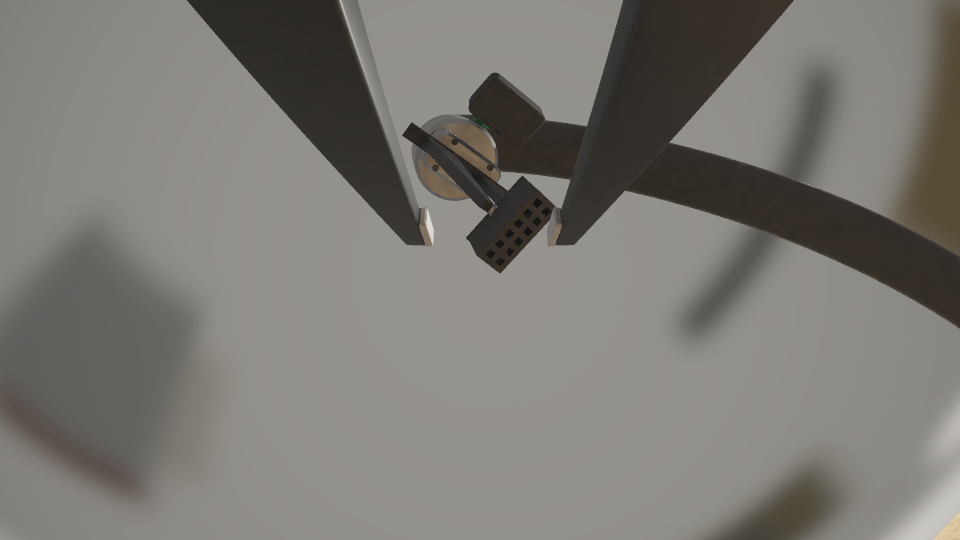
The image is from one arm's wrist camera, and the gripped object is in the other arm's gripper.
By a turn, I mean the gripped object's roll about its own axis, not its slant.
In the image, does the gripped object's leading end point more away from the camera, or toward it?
Toward
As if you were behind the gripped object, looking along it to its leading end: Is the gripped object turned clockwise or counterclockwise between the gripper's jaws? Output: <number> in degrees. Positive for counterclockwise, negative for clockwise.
4.9
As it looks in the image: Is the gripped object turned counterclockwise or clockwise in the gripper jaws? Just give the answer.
Clockwise
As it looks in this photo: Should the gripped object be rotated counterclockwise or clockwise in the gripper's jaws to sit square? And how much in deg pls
Counterclockwise, 4.9 degrees
